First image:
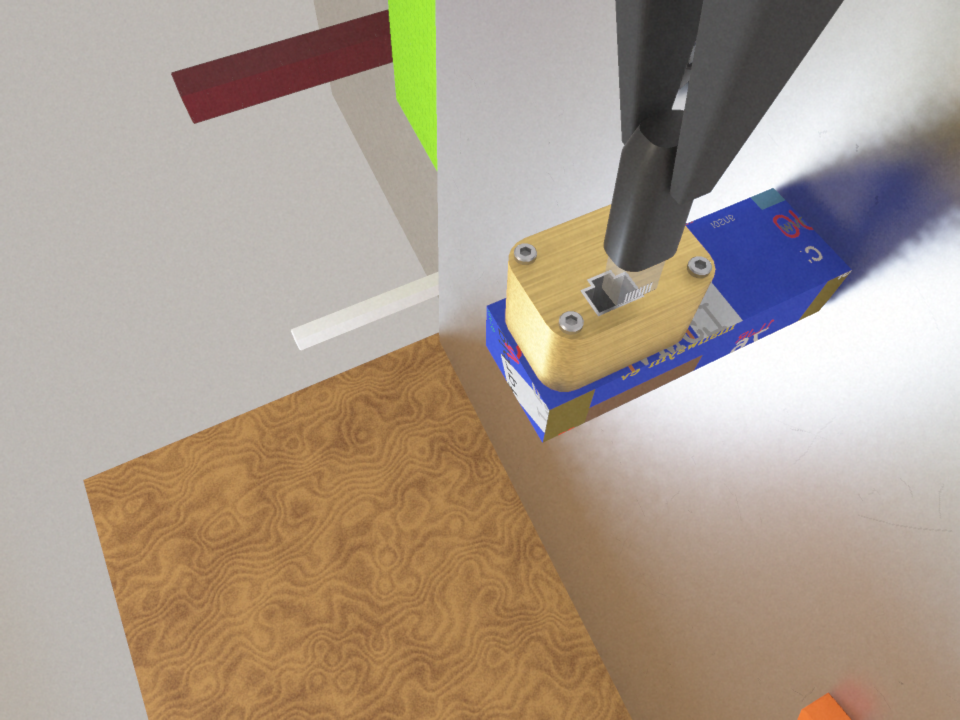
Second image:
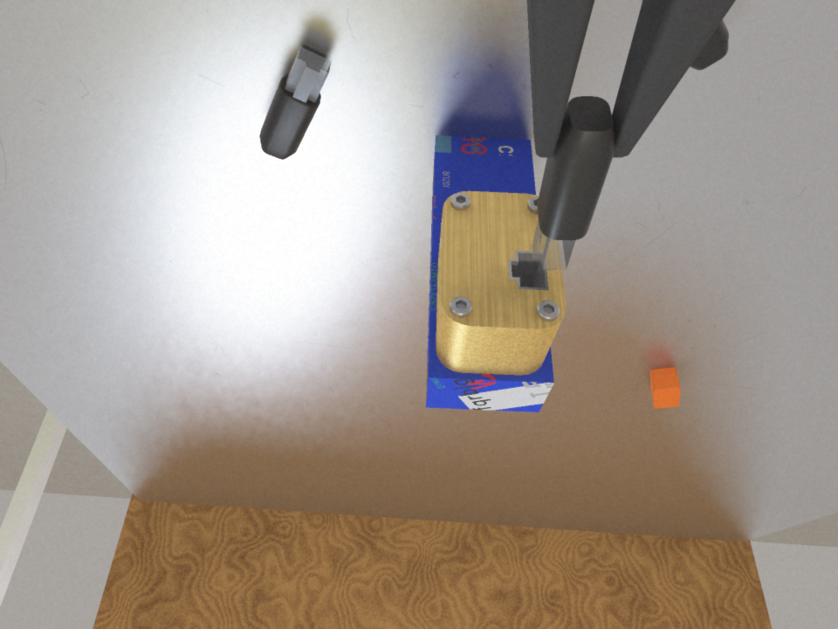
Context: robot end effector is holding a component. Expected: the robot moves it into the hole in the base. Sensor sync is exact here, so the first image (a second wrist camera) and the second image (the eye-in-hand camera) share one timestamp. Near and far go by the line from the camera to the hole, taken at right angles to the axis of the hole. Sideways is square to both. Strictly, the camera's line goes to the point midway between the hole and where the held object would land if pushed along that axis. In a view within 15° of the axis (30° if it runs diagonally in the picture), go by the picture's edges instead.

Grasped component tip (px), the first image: (628, 288)
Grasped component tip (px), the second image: (552, 253)
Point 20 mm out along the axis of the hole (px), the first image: (626, 243)
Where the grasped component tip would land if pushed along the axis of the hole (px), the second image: (546, 269)
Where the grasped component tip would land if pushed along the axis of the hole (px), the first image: (623, 305)
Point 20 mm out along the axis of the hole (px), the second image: (546, 224)
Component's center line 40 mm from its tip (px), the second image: (582, 143)

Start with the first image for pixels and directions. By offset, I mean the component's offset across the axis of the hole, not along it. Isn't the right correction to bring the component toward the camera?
No

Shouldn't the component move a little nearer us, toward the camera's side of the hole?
No
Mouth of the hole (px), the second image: (531, 270)
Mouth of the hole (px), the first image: (612, 293)

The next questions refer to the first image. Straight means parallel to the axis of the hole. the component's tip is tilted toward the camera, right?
yes

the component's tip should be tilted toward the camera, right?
no
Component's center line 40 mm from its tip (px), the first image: (662, 162)

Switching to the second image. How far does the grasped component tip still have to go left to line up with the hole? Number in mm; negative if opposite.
4.0

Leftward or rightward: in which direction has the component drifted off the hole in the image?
Rightward

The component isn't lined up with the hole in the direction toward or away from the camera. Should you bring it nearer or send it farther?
Nearer

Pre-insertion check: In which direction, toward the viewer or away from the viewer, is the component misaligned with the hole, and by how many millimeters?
Away from the viewer, 2.0 mm
